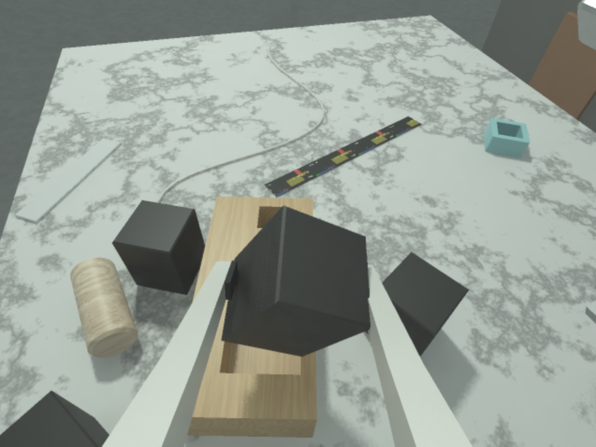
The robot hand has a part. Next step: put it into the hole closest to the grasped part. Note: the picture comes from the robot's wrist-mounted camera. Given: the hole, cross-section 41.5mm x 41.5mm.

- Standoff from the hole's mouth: 0.0364 m
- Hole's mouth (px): x=263, y=334
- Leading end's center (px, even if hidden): x=266, y=307
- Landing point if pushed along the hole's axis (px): x=269, y=340
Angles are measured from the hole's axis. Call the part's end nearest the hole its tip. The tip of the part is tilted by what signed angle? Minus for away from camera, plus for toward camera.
-12.9°
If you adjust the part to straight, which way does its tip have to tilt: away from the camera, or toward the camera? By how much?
Toward the camera, 12.9 degrees
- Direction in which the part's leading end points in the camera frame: [-0.50, 0.47, 0.73]
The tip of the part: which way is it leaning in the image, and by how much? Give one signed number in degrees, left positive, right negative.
27.0°
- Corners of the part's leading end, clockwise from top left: x=235, y=261, x=302, y=280, x=299, y=354, x=222, y=339
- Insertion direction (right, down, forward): [-0.02, 0.66, 0.75]
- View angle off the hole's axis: 24.4 degrees
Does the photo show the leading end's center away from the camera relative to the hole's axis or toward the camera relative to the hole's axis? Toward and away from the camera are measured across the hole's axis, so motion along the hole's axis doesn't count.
Toward
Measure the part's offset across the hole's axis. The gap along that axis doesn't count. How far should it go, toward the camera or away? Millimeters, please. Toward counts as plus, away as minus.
-3.5 mm
